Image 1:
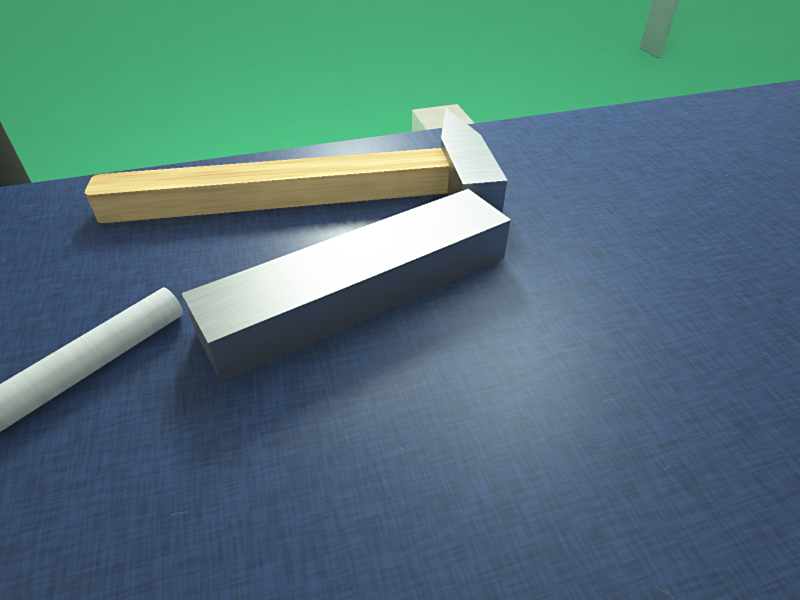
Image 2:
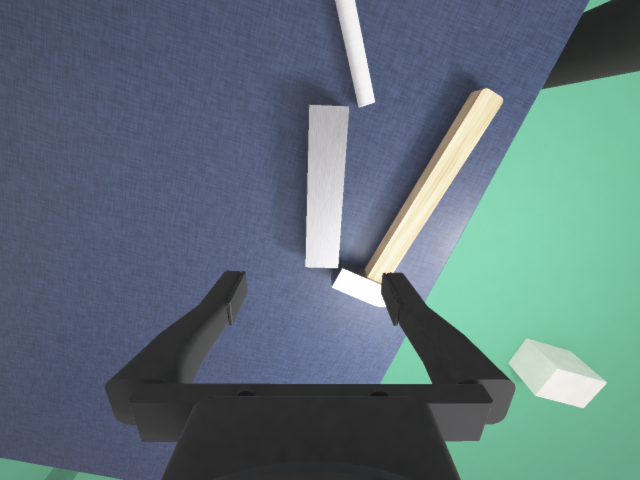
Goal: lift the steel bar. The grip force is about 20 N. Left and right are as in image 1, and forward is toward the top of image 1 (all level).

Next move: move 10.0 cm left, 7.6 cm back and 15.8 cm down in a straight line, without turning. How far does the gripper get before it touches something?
All the way
